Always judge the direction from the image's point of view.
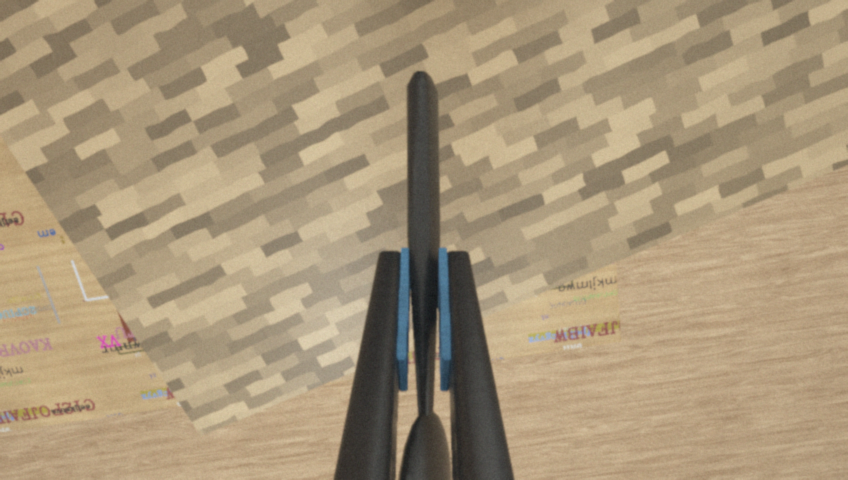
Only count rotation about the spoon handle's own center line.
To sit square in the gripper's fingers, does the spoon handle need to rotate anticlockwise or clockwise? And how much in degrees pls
27° clockwise
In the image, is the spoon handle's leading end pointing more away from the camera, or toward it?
Away
